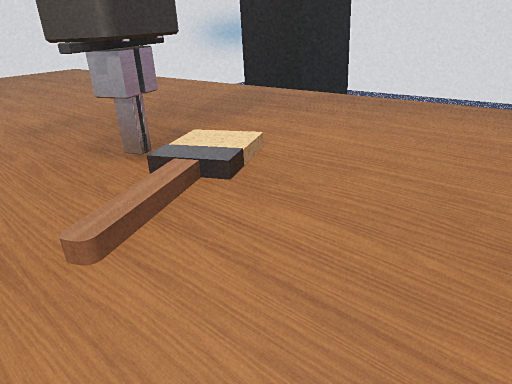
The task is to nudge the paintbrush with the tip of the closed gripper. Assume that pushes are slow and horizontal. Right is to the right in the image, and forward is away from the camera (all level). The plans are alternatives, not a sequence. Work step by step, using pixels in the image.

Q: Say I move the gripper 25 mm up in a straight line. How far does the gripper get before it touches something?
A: Path of the gripper's tip: (138, 151) to (132, 119)
Height above the table: 5 mm to 31 mm
Nothing is in the way.
Answer: All the way

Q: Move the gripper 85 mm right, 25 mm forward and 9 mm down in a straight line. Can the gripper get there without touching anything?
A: Path of the gripper's tip: (138, 151) to (250, 147)
Height above the table: 5 mm to -3 mm
After 22 mm, a finger hits the paintbrush at (178, 138).
Answer: No.

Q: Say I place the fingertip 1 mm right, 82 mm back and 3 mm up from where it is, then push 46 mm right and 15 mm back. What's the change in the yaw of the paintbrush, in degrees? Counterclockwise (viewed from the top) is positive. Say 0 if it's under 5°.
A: Center of mass: (190, 165)
Path: (98, 191) to (172, 199)
Looking along the push, its line passes 55 mm right of the center of mass.
Pushing on the right turns it counterclockwise.
Answer: 22
